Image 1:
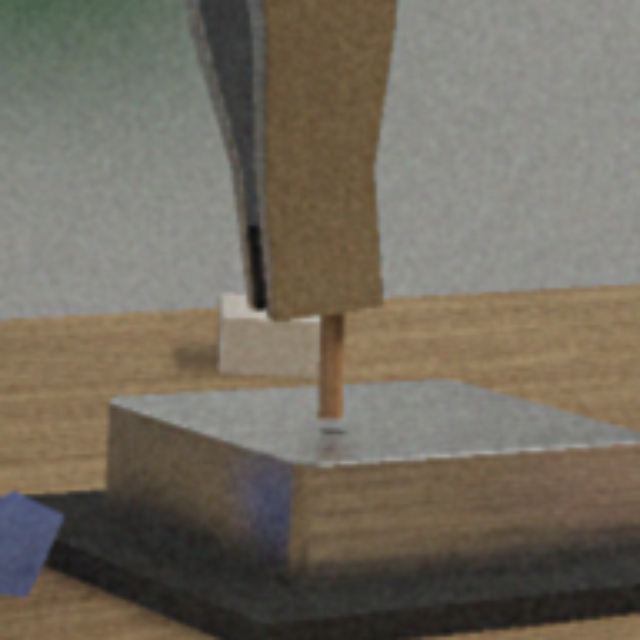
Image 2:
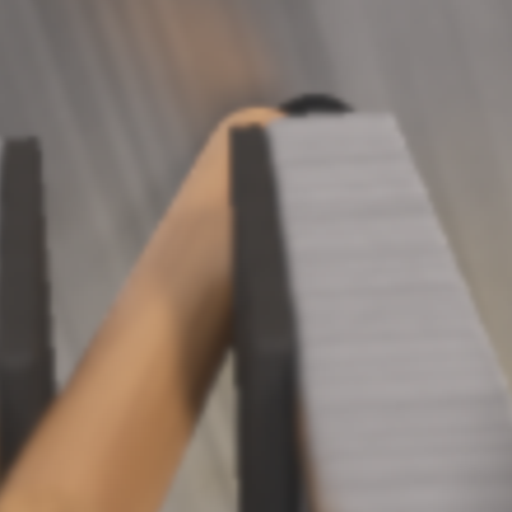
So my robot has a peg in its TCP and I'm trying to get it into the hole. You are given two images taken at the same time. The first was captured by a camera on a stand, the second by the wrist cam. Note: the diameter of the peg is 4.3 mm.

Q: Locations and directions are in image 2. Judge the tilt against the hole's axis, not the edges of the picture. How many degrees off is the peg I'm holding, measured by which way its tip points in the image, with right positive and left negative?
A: 10°
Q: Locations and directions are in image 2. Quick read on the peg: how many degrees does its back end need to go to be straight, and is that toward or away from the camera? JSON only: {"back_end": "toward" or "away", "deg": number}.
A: {"back_end": "away", "deg": 4}
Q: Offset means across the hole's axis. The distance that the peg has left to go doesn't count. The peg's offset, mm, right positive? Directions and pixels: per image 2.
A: -2 mm
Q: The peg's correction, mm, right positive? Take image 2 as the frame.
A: 2 mm
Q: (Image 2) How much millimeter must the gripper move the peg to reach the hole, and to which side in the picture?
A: 2 mm to the right
